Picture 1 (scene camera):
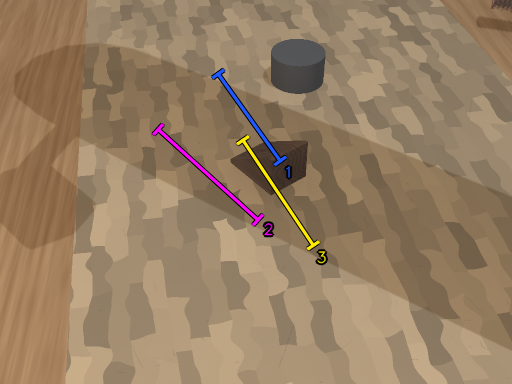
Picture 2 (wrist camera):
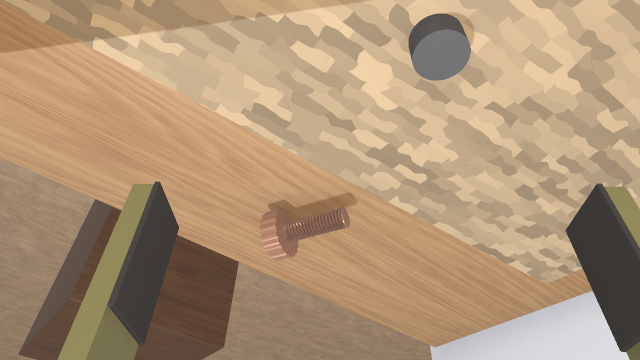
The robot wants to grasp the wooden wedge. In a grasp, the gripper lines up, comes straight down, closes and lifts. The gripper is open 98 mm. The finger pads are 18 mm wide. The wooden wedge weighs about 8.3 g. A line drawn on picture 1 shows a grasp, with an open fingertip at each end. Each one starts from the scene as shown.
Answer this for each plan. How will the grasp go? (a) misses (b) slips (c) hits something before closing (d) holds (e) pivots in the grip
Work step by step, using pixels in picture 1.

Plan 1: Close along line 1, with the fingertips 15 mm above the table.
Open fingertips: (218, 73) and (280, 160)
Way in: a finger hits the wooden wedge at (295, 145).
Answer: c

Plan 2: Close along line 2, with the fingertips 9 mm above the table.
Open fingertips: (158, 129) and (257, 219)
Way in: clear.
Between the pads: nothing. They close 13 mm to the side of it.
Answer: a
